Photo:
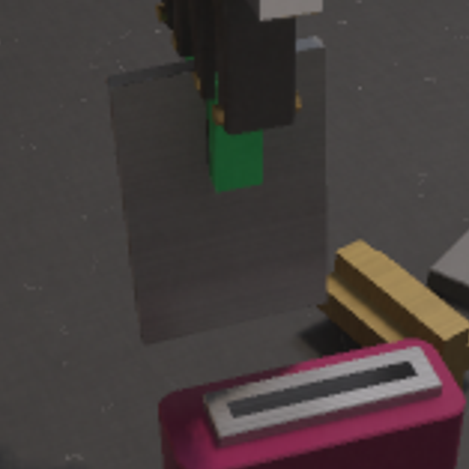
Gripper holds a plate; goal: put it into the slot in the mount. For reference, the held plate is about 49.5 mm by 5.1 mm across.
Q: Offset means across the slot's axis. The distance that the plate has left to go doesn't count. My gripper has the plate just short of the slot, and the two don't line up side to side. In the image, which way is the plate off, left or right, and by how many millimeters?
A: Left, 23.2 mm

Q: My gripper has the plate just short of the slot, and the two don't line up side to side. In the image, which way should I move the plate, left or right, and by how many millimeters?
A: Right, 23.2 mm

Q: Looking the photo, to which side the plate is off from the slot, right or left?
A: Left

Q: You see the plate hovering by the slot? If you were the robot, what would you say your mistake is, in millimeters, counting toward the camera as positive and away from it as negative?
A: -14.7 mm

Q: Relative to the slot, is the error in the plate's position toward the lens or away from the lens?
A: Away from the lens
